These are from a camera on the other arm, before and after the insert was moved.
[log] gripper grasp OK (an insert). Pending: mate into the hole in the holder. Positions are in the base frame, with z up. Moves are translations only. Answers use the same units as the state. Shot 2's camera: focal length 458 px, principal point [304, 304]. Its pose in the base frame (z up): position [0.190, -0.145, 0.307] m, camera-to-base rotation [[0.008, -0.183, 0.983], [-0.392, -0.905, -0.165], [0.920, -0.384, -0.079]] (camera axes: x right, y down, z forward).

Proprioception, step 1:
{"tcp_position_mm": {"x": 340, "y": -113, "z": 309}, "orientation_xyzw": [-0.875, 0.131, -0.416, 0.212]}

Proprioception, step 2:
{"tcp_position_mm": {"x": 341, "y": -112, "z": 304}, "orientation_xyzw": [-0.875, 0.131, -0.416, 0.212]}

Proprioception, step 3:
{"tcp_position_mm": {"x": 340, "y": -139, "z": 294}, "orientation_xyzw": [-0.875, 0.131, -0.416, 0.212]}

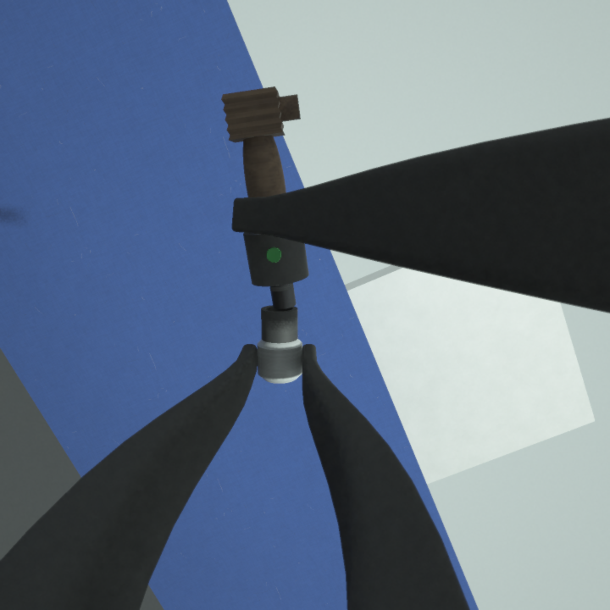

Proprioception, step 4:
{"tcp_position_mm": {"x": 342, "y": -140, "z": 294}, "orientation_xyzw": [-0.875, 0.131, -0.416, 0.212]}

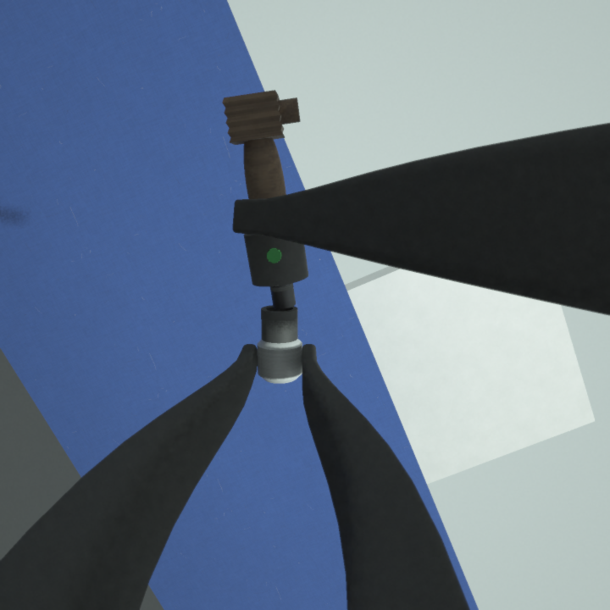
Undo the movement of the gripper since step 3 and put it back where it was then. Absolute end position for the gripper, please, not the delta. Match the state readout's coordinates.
{"x": 340, "y": -139, "z": 294}
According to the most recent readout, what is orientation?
[-0.875, 0.131, -0.416, 0.212]
